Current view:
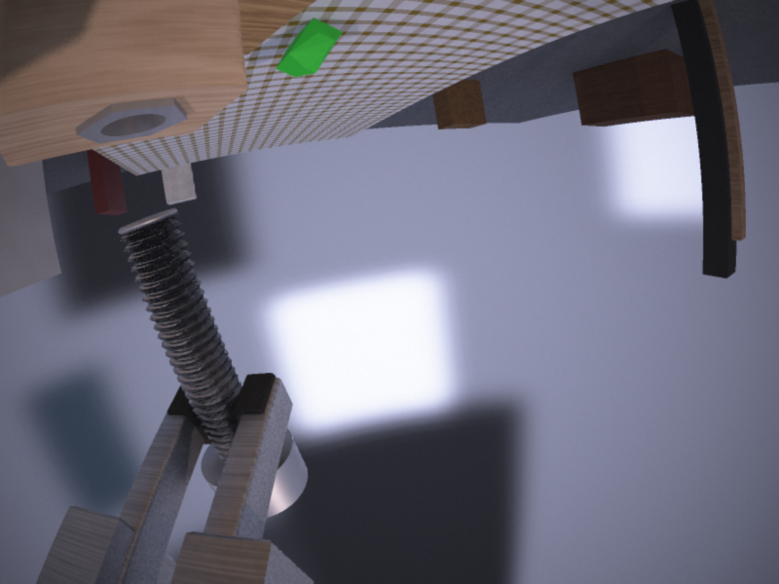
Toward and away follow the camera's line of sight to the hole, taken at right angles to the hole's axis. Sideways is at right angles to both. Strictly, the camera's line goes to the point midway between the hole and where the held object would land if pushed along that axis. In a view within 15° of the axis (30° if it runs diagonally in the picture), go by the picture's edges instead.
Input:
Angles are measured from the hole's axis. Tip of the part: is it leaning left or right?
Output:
Left.

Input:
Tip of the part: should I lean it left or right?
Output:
Right.

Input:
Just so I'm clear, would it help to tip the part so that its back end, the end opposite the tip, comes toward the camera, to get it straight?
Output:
Yes
